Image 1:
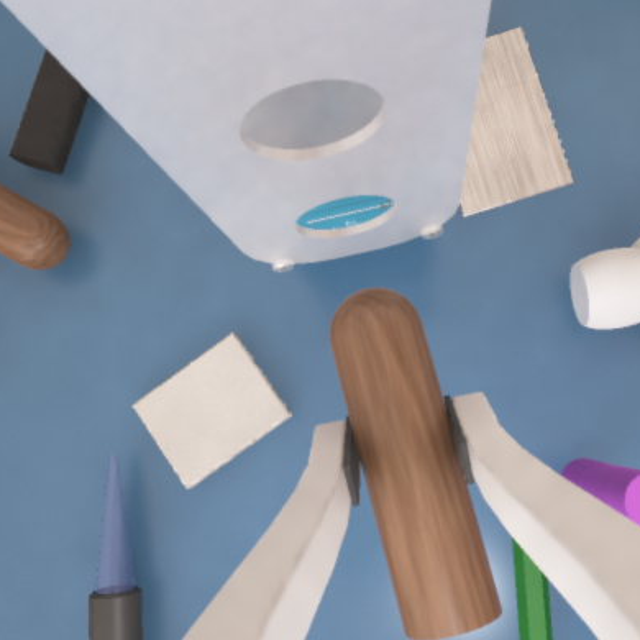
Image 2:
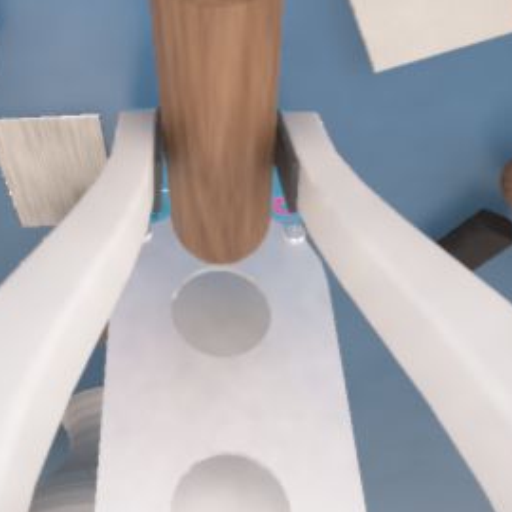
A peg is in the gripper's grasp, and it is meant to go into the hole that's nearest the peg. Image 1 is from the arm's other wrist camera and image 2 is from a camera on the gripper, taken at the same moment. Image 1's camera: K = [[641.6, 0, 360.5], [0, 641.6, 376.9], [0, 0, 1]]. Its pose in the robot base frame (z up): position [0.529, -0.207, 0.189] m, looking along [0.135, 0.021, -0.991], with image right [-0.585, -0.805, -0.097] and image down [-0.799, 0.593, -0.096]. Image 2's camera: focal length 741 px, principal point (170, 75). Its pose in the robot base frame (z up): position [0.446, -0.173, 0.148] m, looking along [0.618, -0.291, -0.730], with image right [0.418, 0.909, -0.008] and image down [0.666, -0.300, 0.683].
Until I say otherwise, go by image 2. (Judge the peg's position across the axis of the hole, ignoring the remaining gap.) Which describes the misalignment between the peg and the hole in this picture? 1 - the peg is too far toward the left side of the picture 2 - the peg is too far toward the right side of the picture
1

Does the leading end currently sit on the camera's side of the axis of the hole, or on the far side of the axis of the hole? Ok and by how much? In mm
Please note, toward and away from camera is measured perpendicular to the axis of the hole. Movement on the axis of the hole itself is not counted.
far side, 7.1 mm

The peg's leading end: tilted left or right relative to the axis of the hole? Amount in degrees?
right, 3 degrees

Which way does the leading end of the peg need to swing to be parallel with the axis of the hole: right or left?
left
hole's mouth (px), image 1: (346, 218)
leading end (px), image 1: (364, 291)
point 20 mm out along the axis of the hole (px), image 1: (367, 320)
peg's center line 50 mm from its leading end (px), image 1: (432, 542)
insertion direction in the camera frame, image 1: [-0.19, -0.97, 0.11]
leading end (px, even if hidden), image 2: (221, 241)
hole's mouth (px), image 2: (221, 309)
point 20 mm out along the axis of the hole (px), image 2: (226, 252)
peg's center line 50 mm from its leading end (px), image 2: (217, 47)
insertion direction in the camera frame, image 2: [0.00, 0.73, 0.68]
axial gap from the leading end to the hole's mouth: 12.7 mm
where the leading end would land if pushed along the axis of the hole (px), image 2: (218, 277)
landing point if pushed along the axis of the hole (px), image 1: (352, 230)
